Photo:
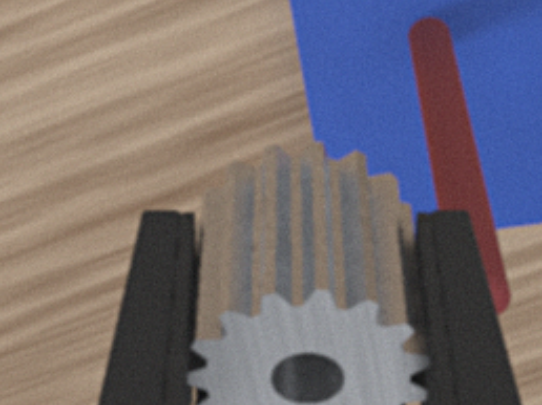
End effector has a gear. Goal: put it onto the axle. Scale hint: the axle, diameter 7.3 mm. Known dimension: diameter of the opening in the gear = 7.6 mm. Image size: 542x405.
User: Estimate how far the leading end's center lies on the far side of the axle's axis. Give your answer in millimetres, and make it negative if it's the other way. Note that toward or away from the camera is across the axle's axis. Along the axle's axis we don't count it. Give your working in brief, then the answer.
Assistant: Leading end at (304, 224), axle at (483, 302)
Gap along the axis ≈ 8.1 mm
Pushed straight on, it lands at (303, 183)
Its miss has a component of 137.4 px nearer to the camera
Scale that way ≈ 6.56 px/mm
Offset = 137.4 / 6.56 = 20.9 mm
=> -20.9
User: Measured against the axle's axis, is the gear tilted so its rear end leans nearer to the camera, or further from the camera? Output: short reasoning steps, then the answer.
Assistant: If it were straight, the gear would be seen about 37° from end-on
It's seen about 43° from end-on
Its rear end leans 43 - 37 = 6° further from the camera, so its leading end points nearer to the camera
=> further
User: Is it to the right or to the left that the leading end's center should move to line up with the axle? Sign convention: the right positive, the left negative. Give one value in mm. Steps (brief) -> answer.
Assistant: Leading end at (304, 224), axle at (483, 302)
Gap along the axis ≈ 8.1 mm
Pushed straight on, it lands at (303, 183)
Its miss has a component of 164.3 px to the left
Scale that way ≈ 8.09 px/mm
Offset = 164.3 / 8.09 = 20.3 mm
=> +20.3
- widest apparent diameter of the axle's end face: 45 px
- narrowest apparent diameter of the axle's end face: 36 px
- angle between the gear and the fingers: 0°
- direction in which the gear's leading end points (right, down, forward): [0.00, -0.50, 0.86]
